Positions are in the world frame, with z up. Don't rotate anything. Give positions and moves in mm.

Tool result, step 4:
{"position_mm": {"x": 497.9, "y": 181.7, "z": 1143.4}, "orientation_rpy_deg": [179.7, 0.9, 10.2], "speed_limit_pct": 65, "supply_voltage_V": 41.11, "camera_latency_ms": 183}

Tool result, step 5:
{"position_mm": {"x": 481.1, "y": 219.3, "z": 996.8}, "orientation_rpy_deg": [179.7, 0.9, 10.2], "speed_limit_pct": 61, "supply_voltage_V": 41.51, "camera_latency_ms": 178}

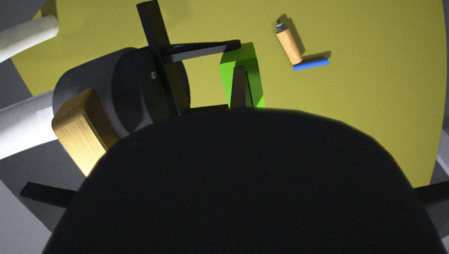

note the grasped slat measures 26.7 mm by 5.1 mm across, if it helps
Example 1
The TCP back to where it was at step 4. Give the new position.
{"x": 497.9, "y": 181.7, "z": 1143.4}
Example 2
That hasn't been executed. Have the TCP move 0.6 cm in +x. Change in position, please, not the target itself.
{"x": 6.0, "y": 0.0, "z": 0.0}
